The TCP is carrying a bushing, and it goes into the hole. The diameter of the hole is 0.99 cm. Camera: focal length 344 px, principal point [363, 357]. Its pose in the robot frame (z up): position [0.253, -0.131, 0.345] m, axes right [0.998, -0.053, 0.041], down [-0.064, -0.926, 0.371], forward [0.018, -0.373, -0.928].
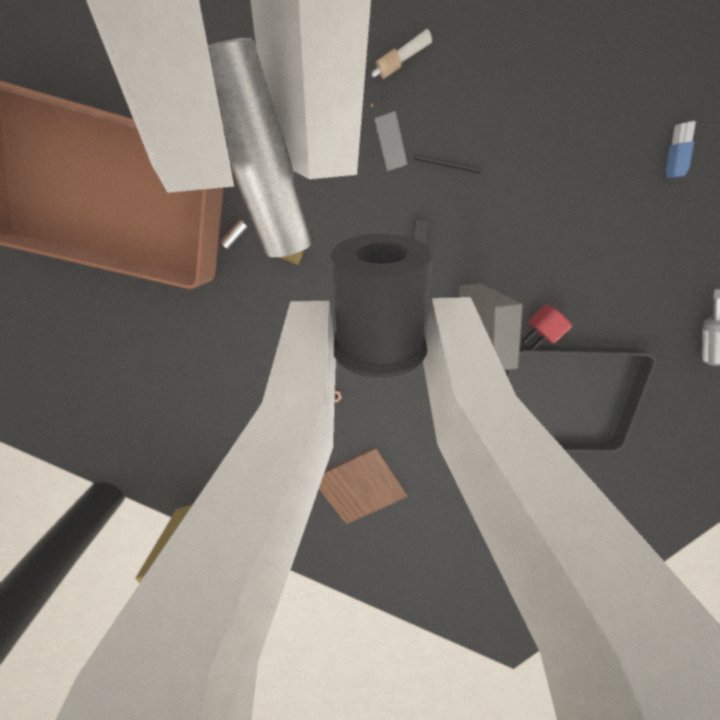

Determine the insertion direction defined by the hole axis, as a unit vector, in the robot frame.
[-0.03, -0.95, -0.32]
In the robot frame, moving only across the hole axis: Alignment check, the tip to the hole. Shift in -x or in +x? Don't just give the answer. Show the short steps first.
Move right ≈ 17.0 mm, along [1.00, -0.02, -0.04]
Move away from the camera ≈ 1.1 mm, along [-0.03, 0.32, -0.95]
x: 17.0 × 1.0 + 1.1 × -0.03 = 17.0 mm
Answer: +x
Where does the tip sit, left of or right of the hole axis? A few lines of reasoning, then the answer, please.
Tip at [290, 245], hole at [381, 251]
Gap along the axis ≈ 2.5 mm
Pushed straight in, it lands at [292, 258]
Its miss has a component of 89.4 px left
Scale that way ≈ 5.25 px/mm
Offset = 89.4 / 5.25 = 17.0 mm
Answer: Left
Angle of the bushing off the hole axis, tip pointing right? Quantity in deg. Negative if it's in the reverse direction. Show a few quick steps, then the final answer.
Tip at [290, 245]
20 mm back along its center line: [244, 115]
If it were straight, that would be at [269, 112]
The difference has a component of 26.9 px left
At about 6.92 px/mm, that's 26.9 / 6.92 = 3.9 mm
Its tail end leans asin(3.9 / 20) = 11° that way, so its tip points right
Answer: +11
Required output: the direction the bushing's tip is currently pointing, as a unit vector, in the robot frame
[0.17, -0.94, -0.29]
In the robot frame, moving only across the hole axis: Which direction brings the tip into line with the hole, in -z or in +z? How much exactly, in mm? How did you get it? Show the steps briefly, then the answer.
Move right ≈ 17.0 mm, along [1.00, -0.02, -0.04]
Move away from the camera ≈ 1.1 mm, along [-0.03, 0.32, -0.95]
z: 17.0 × -0.04 + 1.1 × -0.95 = -1.7 mm
Answer: -z, 1.7 mm
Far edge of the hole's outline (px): [378, 241]
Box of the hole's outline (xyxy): [356, 241, 407, 262]
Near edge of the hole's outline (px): [384, 262]
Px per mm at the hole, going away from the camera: 2.2
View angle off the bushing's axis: 72 degrees
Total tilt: 11 degrees
